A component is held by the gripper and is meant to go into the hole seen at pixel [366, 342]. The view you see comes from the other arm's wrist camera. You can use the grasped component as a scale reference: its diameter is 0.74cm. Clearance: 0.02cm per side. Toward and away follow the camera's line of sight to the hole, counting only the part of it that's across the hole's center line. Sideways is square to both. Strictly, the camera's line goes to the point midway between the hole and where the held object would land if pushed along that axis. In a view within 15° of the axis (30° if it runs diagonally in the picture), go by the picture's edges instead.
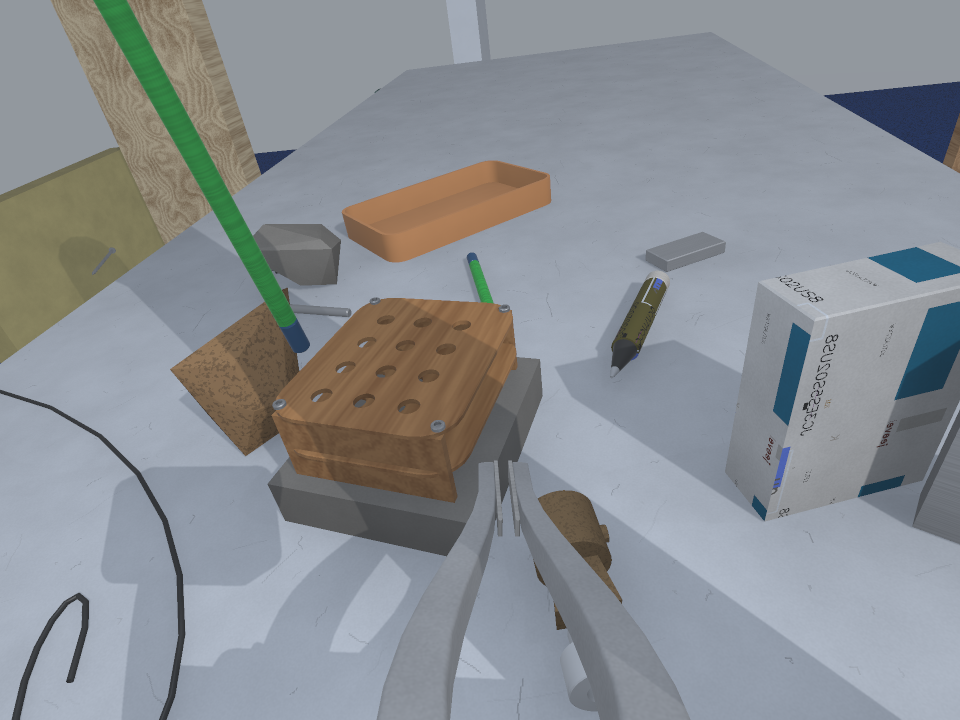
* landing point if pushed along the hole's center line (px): x=303, y=351
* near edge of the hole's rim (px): x=368, y=346
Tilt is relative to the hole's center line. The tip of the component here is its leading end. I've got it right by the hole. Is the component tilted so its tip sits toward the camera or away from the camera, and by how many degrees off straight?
Tip away from the camera, 6.9°
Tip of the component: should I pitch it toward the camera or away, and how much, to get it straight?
Toward, 6.9°
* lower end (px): x=302, y=348
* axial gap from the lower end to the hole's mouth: 2 mm
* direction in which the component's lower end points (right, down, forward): [0.19, 0.71, 0.68]
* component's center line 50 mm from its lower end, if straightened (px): x=260, y=232
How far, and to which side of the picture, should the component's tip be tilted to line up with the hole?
6.8° to the left
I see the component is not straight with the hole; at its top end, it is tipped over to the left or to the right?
It is tipped to the left.
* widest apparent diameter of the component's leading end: 14 px
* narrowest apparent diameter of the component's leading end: 8 px
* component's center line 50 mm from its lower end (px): x=244, y=244
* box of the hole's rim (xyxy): [357, 336, 376, 347]
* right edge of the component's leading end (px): x=308, y=345
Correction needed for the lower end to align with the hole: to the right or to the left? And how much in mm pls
right, 25 mm
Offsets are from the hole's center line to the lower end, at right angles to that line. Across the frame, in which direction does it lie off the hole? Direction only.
left
